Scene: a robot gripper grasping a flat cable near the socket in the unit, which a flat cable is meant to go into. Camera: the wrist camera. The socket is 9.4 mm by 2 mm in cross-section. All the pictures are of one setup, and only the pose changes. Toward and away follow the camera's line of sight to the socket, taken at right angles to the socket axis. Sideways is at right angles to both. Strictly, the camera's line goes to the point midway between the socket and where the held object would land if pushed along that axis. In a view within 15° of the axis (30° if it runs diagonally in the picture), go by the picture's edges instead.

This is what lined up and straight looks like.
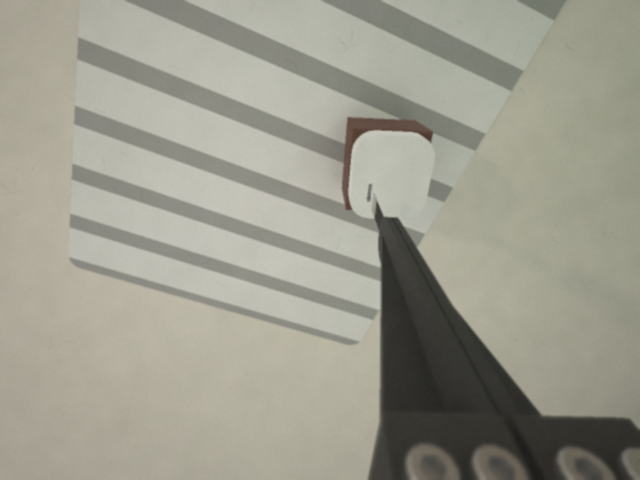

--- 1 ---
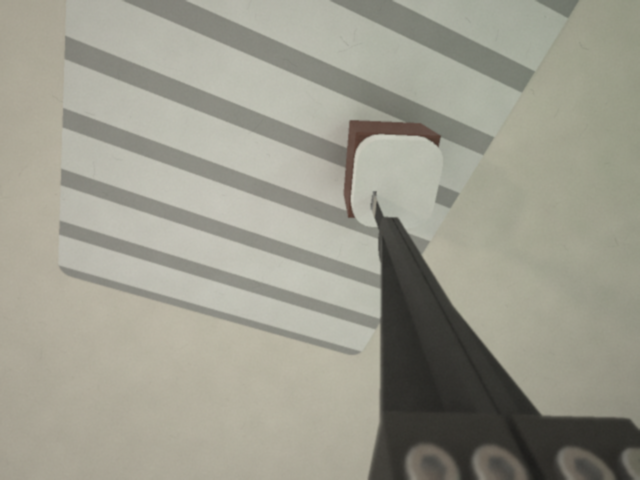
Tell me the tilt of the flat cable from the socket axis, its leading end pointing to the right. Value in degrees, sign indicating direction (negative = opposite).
0

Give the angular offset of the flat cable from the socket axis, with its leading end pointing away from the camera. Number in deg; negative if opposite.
0

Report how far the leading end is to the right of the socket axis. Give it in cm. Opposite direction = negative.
0.0

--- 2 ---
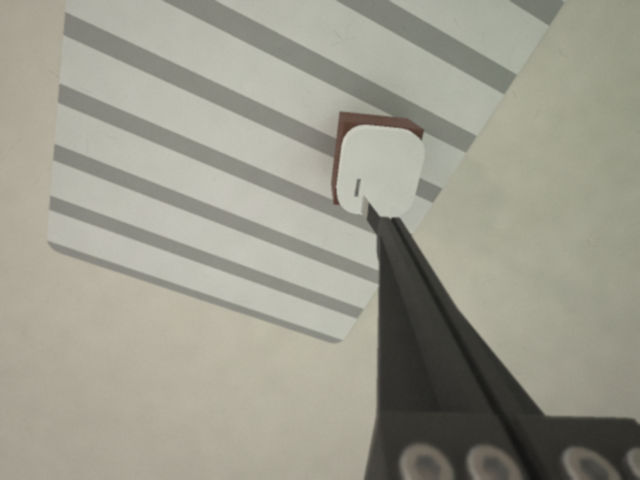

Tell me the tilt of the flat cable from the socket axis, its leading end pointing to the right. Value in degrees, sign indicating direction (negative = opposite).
-8

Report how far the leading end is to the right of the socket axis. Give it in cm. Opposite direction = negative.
0.0

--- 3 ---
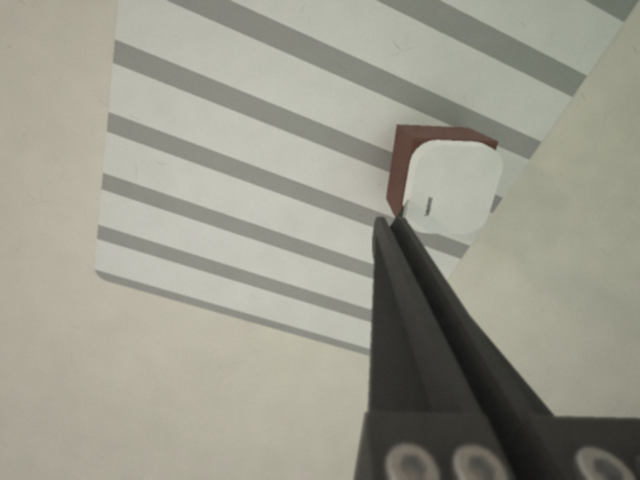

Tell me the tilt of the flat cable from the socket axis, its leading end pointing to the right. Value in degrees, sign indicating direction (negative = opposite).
24

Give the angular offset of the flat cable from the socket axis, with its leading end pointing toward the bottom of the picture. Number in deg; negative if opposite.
3

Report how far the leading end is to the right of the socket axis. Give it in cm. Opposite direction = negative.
-1.0

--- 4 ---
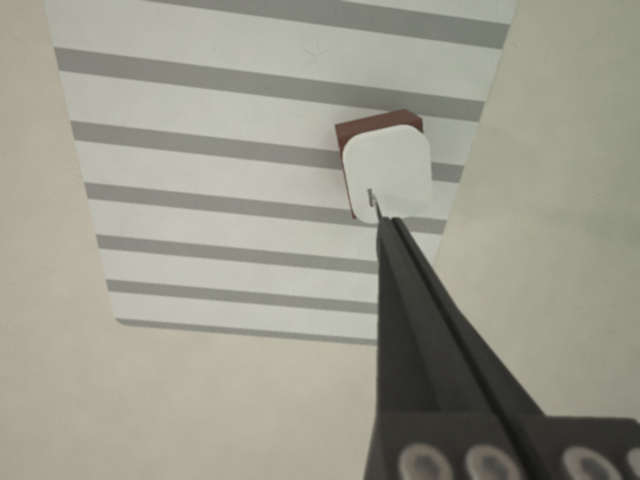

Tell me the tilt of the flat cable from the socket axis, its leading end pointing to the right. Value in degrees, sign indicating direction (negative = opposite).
1

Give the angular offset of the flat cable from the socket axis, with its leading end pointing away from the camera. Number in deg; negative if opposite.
1

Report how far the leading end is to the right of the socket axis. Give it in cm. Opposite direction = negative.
0.1

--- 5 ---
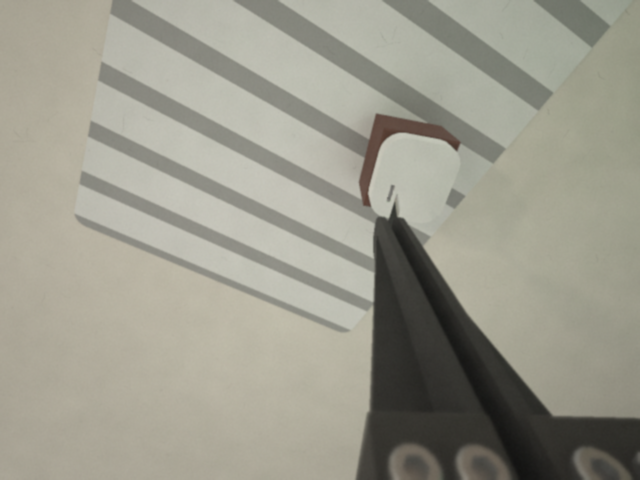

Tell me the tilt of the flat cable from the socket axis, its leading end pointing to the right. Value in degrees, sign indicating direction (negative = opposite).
13

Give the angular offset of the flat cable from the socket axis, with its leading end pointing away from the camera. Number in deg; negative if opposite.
10

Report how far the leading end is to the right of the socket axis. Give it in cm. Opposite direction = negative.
0.2

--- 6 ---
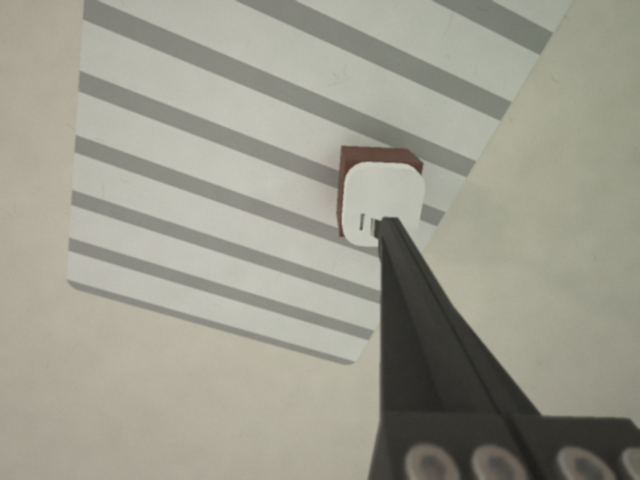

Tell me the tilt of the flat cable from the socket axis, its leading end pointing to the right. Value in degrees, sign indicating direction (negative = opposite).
-7

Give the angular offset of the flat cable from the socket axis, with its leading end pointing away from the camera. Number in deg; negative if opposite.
19

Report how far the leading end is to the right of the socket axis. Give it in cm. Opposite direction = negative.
0.4

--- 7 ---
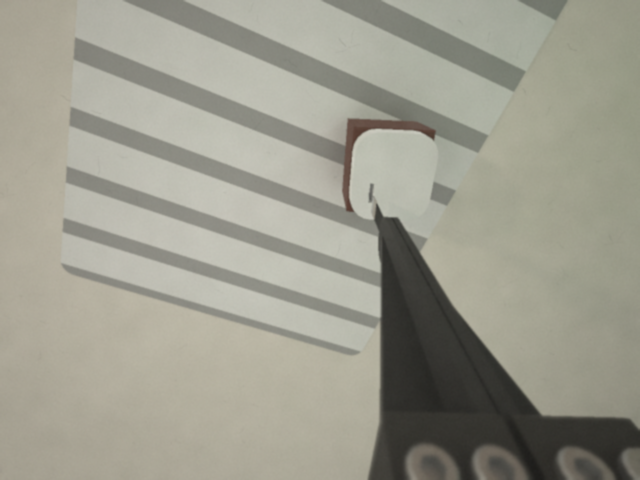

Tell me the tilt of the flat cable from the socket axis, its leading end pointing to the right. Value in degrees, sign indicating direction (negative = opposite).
0

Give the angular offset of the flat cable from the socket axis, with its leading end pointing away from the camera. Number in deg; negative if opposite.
0

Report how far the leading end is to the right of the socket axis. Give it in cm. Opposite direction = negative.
-0.2
